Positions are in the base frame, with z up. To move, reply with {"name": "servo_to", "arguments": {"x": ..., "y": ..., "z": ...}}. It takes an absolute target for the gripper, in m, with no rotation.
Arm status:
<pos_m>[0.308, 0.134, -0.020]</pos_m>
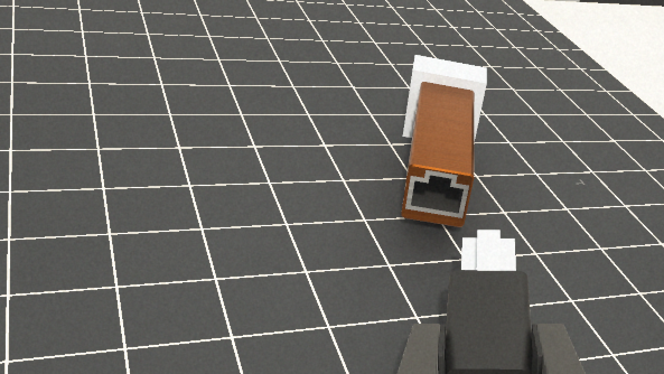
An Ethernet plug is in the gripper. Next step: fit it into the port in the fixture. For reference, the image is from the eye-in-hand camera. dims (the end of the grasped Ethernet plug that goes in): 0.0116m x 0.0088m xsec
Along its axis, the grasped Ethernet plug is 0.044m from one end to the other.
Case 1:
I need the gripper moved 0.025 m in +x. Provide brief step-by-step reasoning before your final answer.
Now at [0.308, 0.134, -0.020]
Move by [0.025, 0.000, 0.000]
x: 0.308 + 0.025 = 0.333
y: 0.134 + 0.000 = 0.134
z: -0.020 + 0.000 = -0.020
=> {"name": "servo_to", "arguments": {"x": 0.333, "y": 0.134, "z": -0.020}}
